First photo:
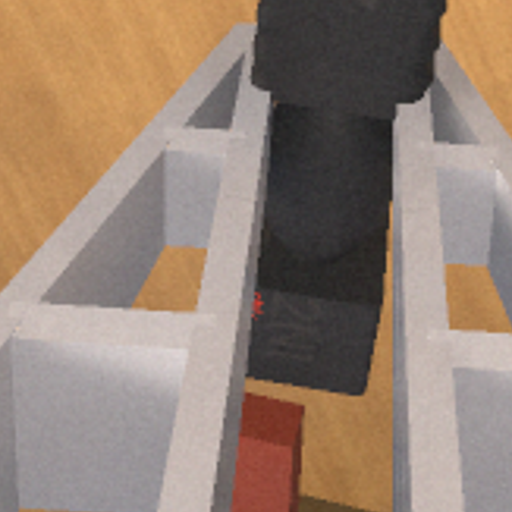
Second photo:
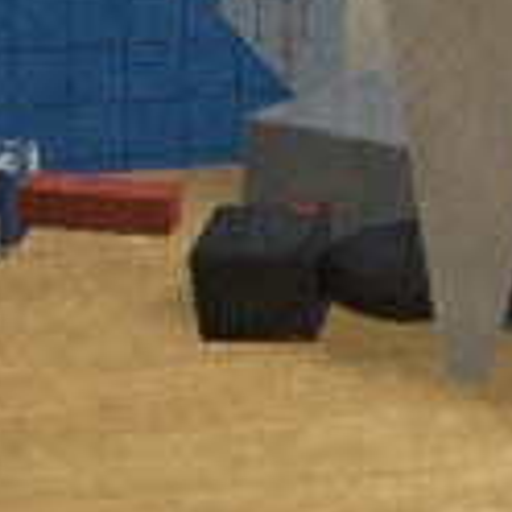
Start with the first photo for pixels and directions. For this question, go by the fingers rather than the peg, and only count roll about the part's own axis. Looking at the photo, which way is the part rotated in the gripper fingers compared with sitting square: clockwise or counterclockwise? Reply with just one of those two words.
clockwise
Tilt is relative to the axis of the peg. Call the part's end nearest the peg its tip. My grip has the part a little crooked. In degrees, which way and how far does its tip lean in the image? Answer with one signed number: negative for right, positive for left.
4°
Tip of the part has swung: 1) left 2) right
1
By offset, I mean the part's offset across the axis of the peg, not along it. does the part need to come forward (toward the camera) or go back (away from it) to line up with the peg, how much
forward, 7 mm
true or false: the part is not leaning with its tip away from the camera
false
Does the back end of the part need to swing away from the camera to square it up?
Yes
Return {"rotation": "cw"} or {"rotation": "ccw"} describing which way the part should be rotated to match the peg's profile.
{"rotation": "cw"}
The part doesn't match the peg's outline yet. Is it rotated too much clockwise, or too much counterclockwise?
It's rotated too much counterclockwise.
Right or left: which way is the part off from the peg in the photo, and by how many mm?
Right, 3 mm
